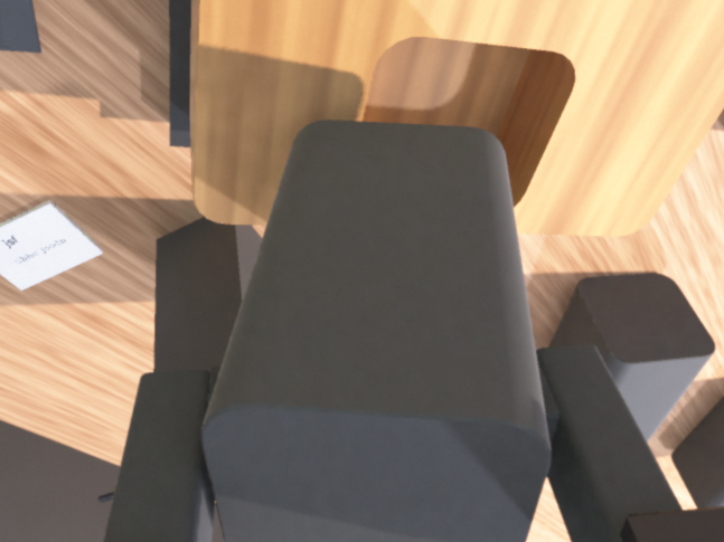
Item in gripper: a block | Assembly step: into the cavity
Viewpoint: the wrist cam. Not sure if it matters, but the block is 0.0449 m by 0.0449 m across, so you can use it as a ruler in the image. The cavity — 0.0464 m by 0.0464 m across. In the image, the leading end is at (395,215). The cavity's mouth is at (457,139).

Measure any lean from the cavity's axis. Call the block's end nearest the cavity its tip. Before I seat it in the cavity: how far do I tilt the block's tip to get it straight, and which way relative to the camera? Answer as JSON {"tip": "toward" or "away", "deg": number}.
{"tip": "toward", "deg": 12}
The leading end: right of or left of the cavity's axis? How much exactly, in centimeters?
1.9 cm left
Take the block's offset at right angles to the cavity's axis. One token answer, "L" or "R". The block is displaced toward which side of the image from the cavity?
L
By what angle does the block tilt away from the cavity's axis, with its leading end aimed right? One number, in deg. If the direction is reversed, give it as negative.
11
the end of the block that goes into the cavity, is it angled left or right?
right
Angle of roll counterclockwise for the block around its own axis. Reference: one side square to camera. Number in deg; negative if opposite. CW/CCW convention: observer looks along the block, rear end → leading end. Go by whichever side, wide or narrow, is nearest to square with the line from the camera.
1
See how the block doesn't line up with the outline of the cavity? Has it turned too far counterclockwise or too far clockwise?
counterclockwise
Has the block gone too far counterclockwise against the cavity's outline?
Yes
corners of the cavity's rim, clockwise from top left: (382,31), (589,55), (513,219), (341,213)
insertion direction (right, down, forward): [-0.19, -0.74, 0.64]
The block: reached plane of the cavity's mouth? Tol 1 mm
no
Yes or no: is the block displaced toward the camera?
No
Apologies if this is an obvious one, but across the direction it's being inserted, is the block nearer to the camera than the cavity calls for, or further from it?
further
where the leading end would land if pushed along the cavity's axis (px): (383,179)
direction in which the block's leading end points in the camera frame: [0.07, -0.66, 0.75]
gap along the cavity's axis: 1.3 cm
